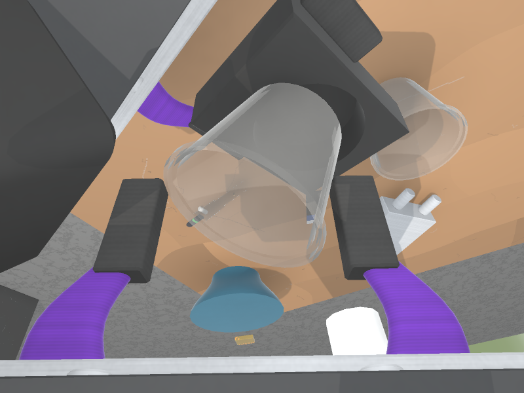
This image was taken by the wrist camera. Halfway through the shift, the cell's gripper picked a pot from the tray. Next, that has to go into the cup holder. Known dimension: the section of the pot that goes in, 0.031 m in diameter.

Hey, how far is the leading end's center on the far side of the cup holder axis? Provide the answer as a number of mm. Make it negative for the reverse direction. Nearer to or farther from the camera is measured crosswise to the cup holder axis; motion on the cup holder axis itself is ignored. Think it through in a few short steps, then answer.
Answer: Leading end at (291, 129), cup holder at (308, 133)
Gap along the axis ≈ 6.7 mm
Pushed straight in, it lands at (290, 115)
Its miss has a component of 19.9 px toward the camera
Scale that way ≈ 2.38 px/mm
Offset = 19.9 / 2.38 = 8.4 mm
Final answer: -8.4
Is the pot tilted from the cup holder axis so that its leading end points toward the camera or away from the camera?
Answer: Away
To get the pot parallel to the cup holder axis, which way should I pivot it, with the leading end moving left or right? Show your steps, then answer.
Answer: Leading end at (291, 129)
30 mm back along its center line: (248, 199)
If it were straight, that would be at (299, 208)
The difference has a component of 49.2 px left
At about 3.94 px/mm, that's 49.2 / 3.94 = 12.5 mm
Its rear end leans asin(12.5 / 30) = 25° that way, so its leading end points right
Final answer: Left
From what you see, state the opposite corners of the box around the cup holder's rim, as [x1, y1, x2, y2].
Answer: [253, 83, 365, 170]
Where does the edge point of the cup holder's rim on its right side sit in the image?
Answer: (365, 124)
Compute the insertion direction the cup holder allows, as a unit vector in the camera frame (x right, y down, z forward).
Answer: [-0.01, -0.79, 0.62]
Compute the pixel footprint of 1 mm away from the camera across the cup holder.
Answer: 2.3
